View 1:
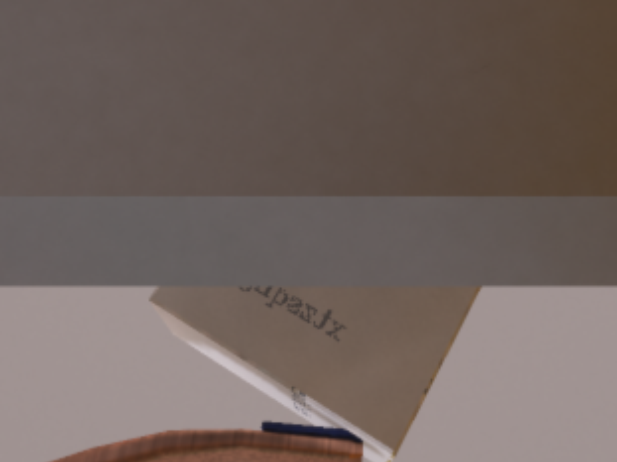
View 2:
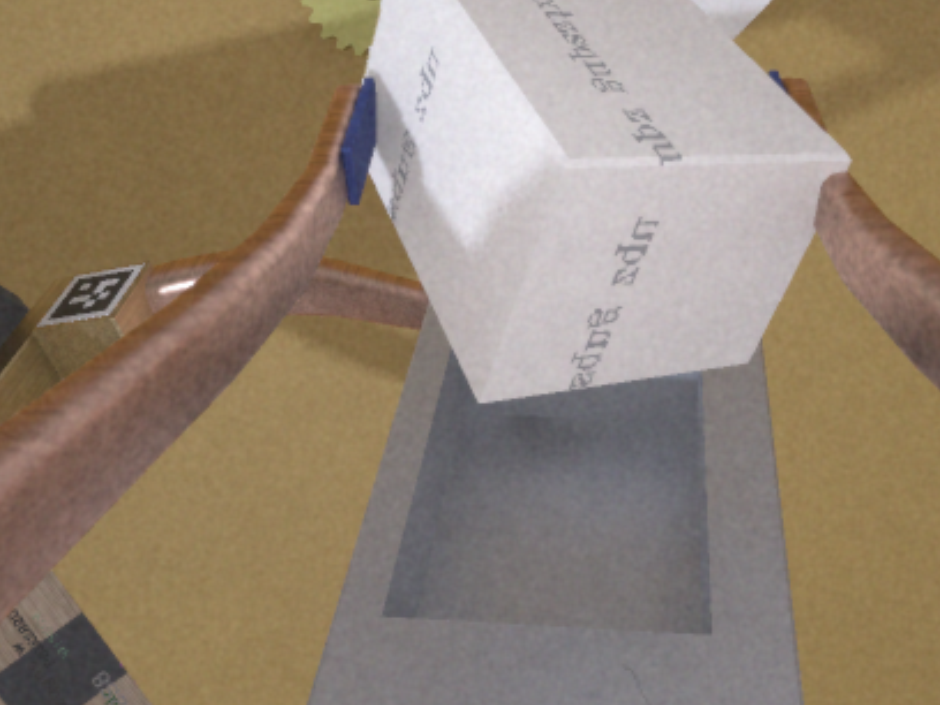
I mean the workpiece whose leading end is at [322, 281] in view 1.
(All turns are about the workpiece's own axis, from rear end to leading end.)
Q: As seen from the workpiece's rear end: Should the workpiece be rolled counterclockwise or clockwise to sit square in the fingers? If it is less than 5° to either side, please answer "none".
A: clockwise
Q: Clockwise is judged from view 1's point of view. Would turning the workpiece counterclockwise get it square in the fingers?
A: yes
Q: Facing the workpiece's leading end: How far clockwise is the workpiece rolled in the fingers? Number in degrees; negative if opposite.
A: +26
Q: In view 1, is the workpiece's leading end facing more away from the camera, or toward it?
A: toward
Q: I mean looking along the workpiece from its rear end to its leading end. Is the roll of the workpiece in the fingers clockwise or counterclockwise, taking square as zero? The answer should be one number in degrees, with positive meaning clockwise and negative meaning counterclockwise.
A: -26
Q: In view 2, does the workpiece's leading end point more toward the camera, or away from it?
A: away
